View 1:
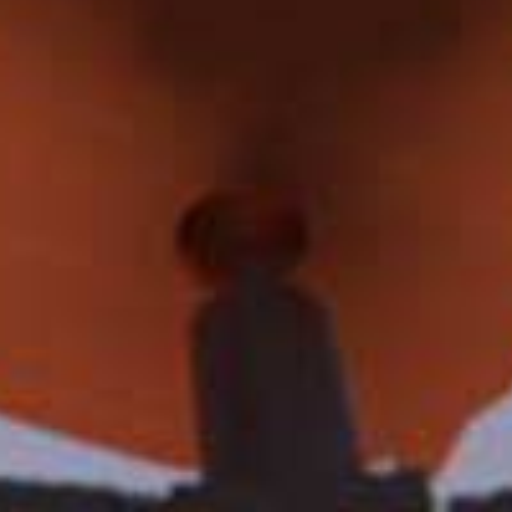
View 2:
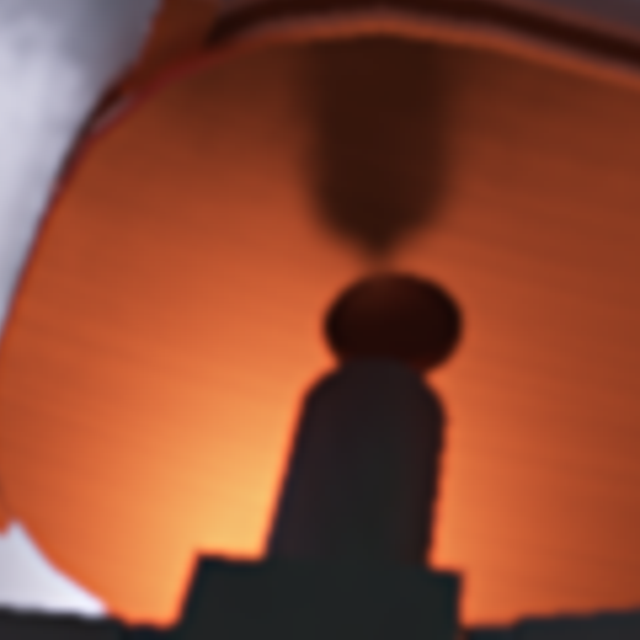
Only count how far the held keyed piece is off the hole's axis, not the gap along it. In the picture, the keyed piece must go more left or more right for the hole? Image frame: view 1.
More left
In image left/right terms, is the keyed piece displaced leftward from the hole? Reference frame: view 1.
No
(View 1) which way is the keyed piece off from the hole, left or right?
right
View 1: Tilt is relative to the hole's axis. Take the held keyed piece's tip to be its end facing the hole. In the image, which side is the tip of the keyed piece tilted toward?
Left
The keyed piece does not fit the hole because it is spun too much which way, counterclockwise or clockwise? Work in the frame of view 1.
counterclockwise
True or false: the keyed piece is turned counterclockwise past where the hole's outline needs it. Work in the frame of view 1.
True
